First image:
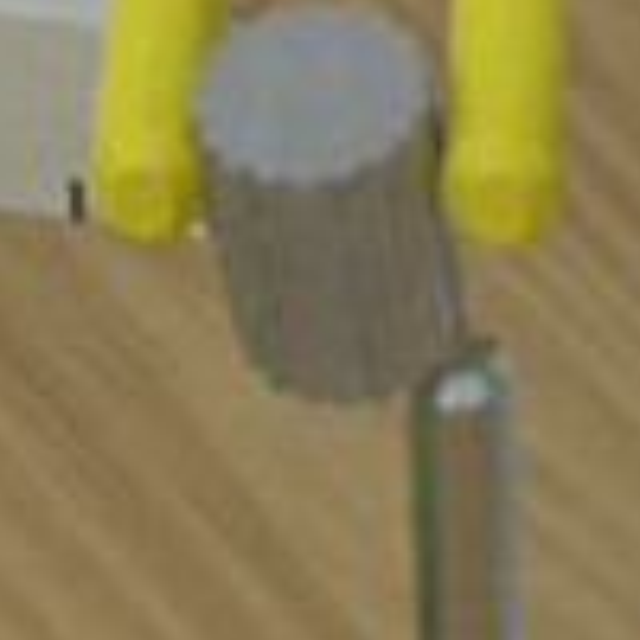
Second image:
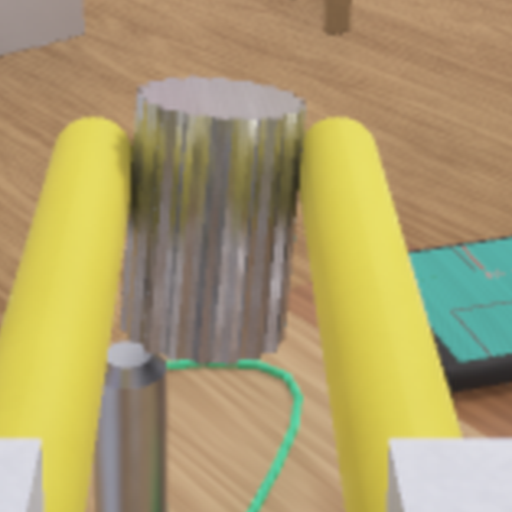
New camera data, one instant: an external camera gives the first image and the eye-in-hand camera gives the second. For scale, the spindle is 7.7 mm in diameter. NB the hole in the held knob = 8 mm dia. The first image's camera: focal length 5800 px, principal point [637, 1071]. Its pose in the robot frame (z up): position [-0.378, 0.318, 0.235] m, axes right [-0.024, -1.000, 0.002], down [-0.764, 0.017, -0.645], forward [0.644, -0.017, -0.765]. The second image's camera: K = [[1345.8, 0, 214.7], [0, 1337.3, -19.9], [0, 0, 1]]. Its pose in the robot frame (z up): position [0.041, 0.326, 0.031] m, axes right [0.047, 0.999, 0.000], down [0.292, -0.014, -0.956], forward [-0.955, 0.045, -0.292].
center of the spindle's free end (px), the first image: [458, 353]
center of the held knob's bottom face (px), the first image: [352, 317]
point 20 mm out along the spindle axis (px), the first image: [452, 134]
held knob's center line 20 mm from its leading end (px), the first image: [315, 126]
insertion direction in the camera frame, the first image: [0.00, 0.64, 0.76]
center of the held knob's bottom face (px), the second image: [202, 328]
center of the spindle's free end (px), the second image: [128, 354]
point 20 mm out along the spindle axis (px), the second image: [124, 170]
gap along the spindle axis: 0.30 cm
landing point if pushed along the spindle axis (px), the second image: [202, 355]
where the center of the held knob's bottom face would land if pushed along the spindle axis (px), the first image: [353, 349]

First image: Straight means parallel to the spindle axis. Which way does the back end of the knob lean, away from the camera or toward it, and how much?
Toward the camera, 8 degrees.

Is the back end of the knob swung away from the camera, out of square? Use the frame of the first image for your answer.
No

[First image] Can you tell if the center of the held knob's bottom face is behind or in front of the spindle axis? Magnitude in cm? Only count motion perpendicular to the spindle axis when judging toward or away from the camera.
behind, 0.07 cm

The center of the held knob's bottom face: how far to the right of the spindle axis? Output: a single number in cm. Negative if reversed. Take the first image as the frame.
-0.73
